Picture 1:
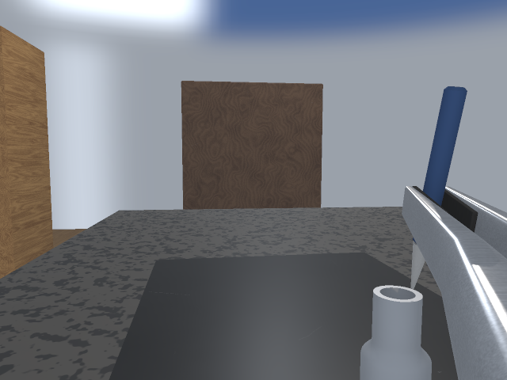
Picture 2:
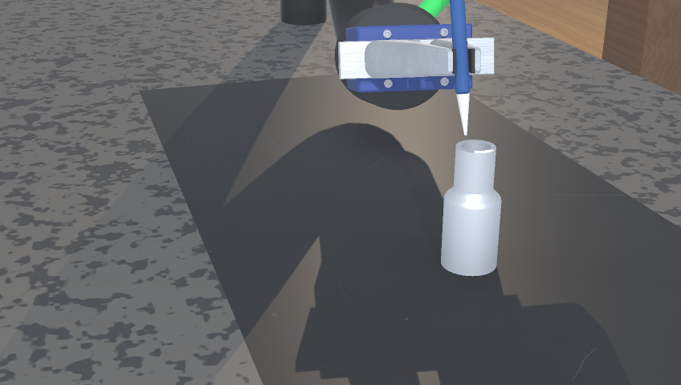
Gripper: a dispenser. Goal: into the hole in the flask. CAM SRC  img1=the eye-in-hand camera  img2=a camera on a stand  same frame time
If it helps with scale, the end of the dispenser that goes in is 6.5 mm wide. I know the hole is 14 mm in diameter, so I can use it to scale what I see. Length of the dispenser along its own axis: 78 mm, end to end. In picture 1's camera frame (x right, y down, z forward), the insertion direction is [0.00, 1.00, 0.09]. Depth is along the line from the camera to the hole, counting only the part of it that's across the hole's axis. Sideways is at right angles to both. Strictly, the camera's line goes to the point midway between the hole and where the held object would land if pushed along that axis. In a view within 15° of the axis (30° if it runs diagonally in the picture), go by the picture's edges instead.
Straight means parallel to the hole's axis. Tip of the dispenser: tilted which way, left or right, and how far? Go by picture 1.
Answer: 8° to the left
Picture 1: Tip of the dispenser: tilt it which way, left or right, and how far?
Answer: 8° to the right
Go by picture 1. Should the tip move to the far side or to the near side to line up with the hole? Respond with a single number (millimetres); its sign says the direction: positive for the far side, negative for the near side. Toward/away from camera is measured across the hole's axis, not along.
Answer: 3.4
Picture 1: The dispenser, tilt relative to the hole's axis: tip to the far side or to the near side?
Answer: far side
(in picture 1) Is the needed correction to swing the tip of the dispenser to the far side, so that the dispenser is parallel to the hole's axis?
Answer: no
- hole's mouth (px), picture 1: [397, 293]
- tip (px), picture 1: [412, 288]
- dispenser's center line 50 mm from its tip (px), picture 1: [438, 168]
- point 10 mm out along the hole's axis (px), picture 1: [398, 269]
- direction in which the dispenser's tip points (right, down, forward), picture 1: [-0.04, 0.94, 0.34]
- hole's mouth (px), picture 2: [476, 146]
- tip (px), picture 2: [465, 135]
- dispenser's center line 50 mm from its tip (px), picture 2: [459, 31]
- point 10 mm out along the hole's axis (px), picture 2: [477, 126]
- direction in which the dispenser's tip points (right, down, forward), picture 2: [0.08, 0.99, 0.15]
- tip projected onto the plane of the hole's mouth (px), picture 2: [465, 143]
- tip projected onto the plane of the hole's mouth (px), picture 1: [411, 297]
